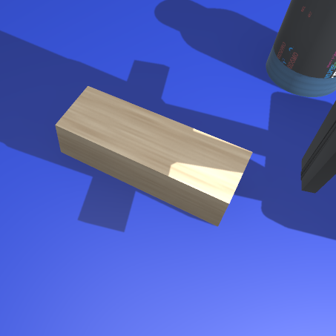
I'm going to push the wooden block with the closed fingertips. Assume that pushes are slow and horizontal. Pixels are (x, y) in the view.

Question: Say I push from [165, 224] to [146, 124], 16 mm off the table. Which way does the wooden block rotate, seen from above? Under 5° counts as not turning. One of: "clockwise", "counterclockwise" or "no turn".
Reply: counterclockwise
